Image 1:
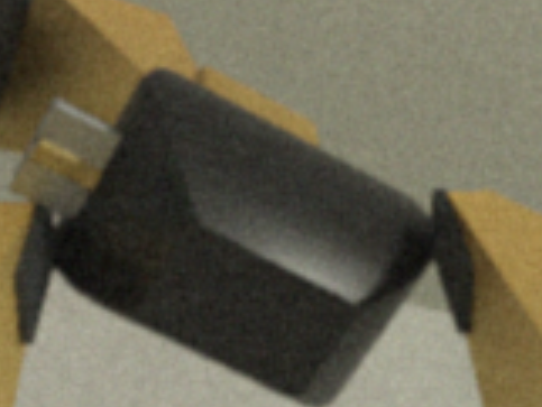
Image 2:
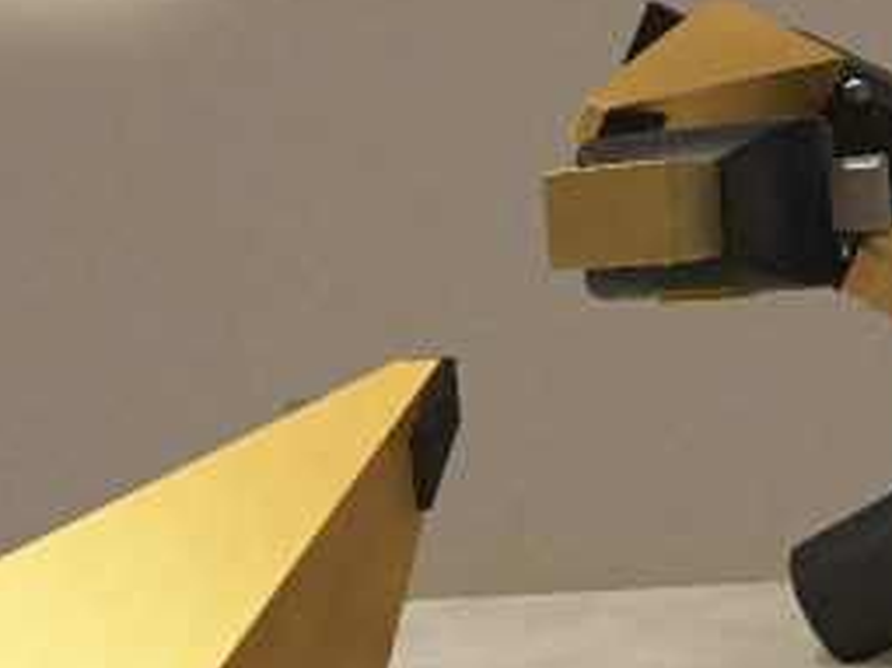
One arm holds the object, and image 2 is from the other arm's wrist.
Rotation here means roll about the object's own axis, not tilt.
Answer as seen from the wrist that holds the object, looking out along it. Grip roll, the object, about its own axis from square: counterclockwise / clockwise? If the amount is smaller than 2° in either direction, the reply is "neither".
Clockwise

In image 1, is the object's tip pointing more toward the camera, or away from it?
Away

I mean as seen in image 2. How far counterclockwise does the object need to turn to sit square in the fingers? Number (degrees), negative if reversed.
-31
